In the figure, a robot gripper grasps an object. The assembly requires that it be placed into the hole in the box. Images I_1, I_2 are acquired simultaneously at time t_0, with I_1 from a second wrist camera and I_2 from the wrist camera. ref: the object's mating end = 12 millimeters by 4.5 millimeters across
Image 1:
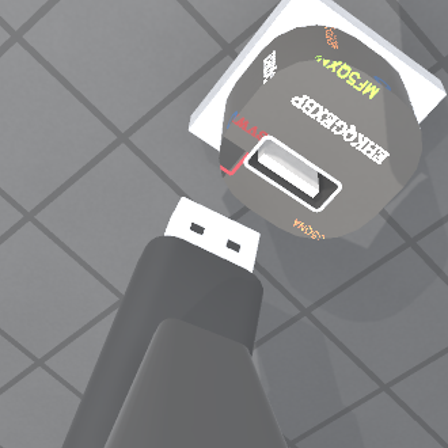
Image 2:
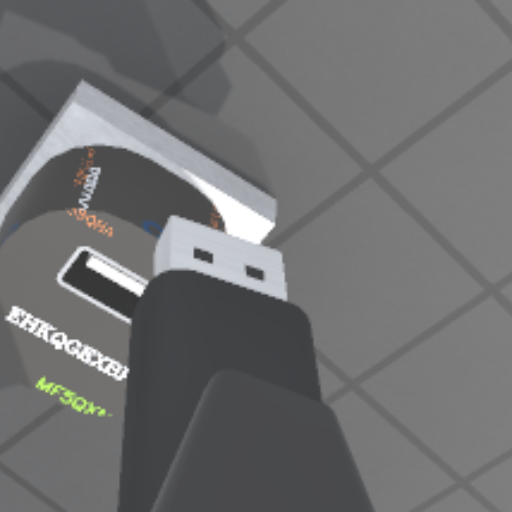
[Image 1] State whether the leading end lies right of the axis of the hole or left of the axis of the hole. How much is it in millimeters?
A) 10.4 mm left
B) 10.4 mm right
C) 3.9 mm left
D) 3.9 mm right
A

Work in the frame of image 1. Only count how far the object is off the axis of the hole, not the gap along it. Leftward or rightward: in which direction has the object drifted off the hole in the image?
Leftward

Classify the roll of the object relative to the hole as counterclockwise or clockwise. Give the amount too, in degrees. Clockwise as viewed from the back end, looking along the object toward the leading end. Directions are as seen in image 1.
11° counterclockwise

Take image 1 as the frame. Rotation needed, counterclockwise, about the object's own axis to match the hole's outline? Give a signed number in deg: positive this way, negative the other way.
-11

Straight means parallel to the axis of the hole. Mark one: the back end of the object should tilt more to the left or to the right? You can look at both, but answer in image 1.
right

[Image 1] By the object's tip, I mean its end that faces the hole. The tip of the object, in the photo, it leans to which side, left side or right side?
right

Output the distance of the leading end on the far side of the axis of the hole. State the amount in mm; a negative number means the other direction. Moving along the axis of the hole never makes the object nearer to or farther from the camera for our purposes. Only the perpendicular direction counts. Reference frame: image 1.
7.3

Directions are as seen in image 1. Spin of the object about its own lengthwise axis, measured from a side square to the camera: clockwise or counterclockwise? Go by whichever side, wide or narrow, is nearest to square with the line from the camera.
Clockwise

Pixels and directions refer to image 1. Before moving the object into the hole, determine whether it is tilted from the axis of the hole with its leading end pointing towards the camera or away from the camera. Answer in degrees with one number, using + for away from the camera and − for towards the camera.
-1
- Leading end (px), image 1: (215, 226)
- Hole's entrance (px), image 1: (293, 174)
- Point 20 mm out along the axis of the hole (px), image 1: (297, 258)
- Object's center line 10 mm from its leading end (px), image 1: (202, 268)
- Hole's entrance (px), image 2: (122, 293)
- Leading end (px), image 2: (218, 250)
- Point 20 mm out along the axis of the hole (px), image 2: (88, 426)
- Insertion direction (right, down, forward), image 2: [0.03, -0.48, 0.88]
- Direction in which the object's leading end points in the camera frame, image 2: [-0.08, -0.46, 0.88]
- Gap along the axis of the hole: 2.3 mm
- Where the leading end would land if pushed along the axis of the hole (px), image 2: (220, 237)
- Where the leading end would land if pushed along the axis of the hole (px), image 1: (216, 217)
